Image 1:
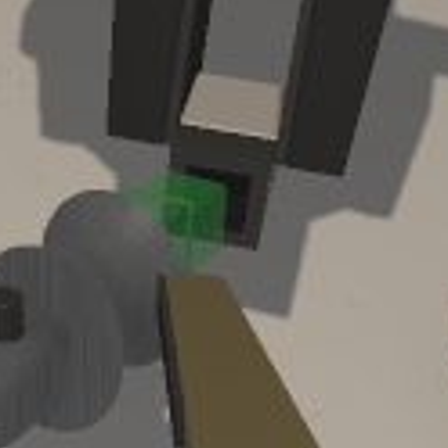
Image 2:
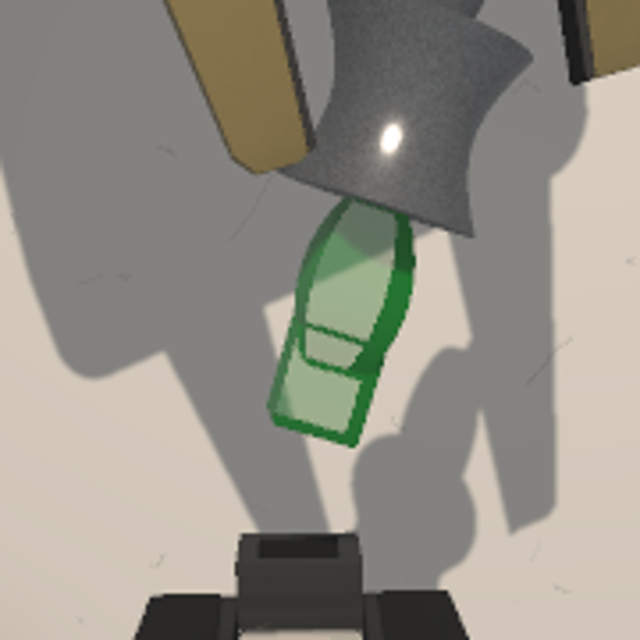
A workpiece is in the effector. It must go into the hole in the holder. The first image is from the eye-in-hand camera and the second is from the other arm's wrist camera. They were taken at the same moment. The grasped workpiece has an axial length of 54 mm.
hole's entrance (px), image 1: (214, 199)
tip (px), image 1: (194, 206)
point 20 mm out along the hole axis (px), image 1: (190, 279)
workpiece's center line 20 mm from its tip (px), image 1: (113, 279)
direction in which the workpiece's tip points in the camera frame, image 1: [0.50, -0.41, 0.76]
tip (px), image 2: (310, 429)
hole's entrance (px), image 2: (298, 547)
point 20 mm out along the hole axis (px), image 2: (295, 345)
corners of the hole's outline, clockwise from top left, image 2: (259, 538), (338, 537), (341, 557), (257, 558)
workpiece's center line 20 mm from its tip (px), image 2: (375, 209)
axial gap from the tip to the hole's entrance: 0.013 m
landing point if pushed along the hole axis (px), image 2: (311, 561)
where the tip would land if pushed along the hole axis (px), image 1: (210, 157)
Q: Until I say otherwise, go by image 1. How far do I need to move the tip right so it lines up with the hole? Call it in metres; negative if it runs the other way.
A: 0.002
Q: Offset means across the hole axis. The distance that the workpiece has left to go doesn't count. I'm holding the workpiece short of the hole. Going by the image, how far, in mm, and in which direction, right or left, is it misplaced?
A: 2 mm, left
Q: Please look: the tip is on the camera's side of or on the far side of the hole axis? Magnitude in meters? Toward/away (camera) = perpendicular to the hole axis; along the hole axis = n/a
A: 0.006 m to the camera's side
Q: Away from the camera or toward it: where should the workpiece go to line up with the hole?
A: Away from it
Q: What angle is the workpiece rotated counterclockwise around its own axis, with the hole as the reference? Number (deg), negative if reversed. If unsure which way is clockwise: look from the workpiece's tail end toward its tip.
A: 5
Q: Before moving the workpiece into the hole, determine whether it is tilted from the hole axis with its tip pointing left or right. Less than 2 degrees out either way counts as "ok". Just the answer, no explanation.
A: right
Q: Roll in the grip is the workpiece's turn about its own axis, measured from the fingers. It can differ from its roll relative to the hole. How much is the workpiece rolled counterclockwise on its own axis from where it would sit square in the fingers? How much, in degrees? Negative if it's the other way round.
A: -1
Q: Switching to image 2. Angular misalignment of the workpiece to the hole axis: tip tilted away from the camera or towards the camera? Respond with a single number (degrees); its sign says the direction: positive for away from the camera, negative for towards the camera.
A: 0
